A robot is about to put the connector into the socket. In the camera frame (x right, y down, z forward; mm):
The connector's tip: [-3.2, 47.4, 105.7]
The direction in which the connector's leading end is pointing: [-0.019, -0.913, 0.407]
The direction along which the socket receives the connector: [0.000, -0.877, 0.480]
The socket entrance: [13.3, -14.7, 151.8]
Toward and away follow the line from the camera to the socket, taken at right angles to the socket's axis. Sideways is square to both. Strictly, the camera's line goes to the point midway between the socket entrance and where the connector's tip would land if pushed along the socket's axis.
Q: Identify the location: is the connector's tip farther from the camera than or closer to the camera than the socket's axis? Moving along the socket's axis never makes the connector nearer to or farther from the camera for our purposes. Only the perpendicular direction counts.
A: Closer
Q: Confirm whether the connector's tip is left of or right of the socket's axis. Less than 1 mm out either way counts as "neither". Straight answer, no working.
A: Left
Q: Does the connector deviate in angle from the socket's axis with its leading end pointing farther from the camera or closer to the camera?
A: Closer
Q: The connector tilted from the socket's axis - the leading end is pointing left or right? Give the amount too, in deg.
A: Left, 1 deg
